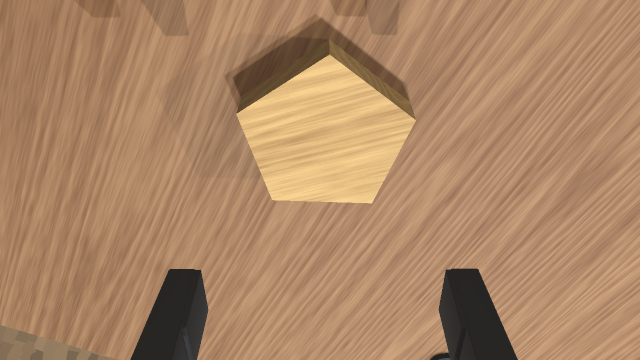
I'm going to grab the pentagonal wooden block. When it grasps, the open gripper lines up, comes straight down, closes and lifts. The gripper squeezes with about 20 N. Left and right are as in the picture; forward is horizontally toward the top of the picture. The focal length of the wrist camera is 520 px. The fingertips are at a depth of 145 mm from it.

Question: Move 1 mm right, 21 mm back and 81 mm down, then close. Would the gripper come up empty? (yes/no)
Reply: no
